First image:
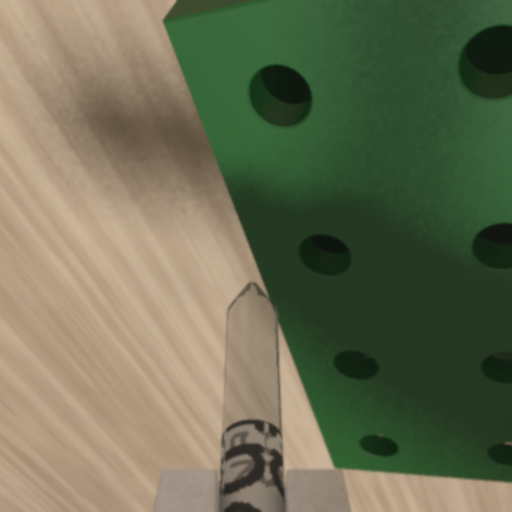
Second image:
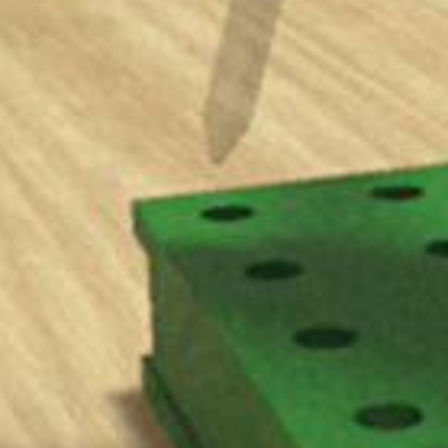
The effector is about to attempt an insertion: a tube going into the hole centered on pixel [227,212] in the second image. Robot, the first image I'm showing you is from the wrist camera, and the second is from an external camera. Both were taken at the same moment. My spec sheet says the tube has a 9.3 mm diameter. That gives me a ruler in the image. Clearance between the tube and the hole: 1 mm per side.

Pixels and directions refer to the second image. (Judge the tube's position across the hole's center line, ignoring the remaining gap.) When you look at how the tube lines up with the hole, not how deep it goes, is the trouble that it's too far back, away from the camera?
No
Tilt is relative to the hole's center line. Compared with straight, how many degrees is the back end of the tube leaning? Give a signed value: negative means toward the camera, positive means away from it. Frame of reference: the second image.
+7°
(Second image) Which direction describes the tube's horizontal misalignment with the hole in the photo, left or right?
Left
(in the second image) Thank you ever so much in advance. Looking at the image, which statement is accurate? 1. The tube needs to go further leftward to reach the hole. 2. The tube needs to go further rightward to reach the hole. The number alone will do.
2
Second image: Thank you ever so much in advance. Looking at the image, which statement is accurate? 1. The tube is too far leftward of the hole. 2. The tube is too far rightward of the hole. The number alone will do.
1
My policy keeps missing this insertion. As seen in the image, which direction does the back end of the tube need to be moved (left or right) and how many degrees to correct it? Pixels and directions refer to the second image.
Left, 17 degrees
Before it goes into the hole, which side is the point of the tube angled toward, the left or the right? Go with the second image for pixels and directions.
It's angled toward the left.
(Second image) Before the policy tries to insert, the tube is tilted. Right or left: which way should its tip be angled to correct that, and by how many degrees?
Right, 17 degrees
